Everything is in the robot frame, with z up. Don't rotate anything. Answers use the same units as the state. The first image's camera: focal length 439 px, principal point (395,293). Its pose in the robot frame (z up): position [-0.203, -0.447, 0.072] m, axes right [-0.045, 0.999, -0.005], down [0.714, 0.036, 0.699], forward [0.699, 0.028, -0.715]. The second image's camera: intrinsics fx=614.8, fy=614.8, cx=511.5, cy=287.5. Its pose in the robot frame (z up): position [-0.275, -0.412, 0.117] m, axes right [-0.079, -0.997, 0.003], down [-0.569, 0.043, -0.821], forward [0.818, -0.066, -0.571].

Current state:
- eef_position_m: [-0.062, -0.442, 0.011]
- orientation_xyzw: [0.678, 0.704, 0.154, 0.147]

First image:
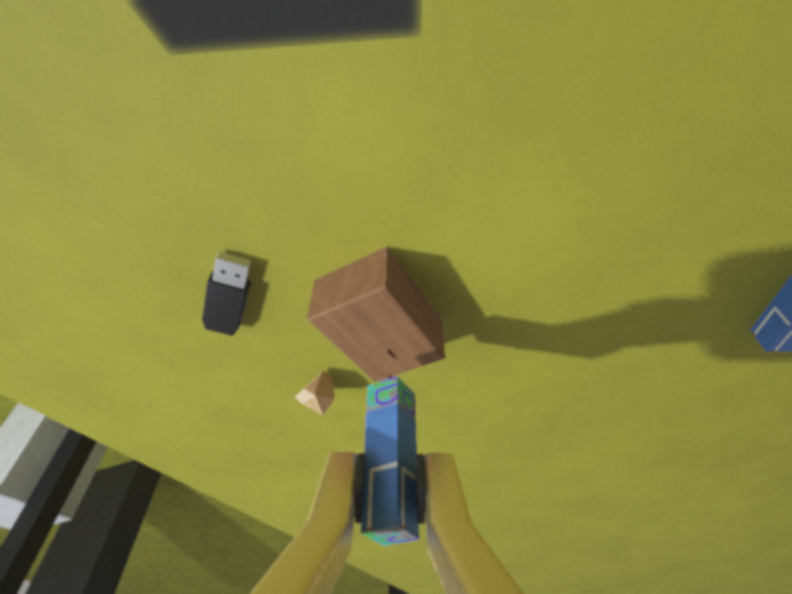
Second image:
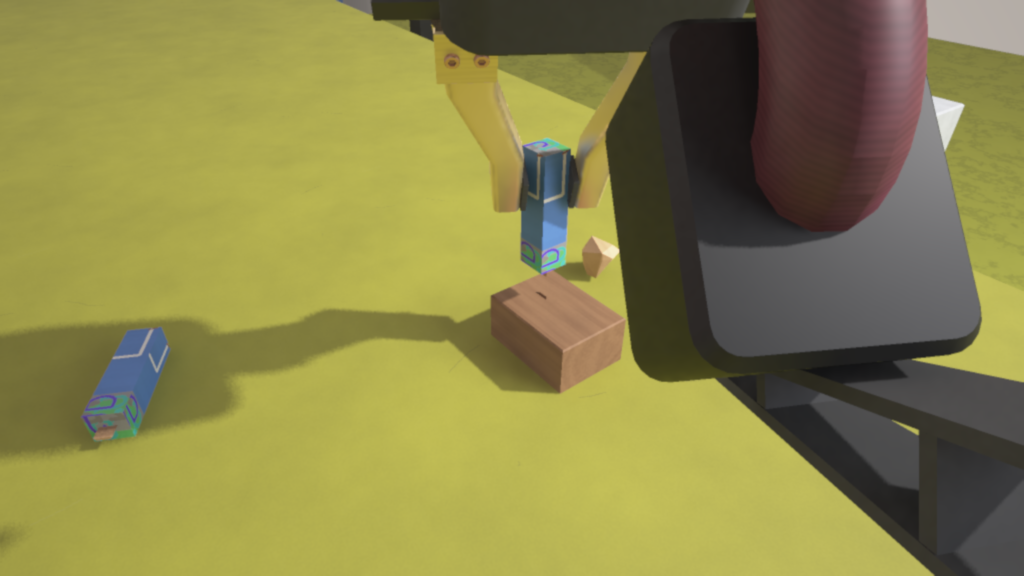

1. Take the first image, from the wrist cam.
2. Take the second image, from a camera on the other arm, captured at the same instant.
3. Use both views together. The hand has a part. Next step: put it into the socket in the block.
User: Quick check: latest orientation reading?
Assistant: [0.678, 0.704, 0.154, 0.147]
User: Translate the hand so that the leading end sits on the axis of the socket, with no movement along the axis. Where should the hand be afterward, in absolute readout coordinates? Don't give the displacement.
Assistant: [-0.062, -0.442, 0.011]
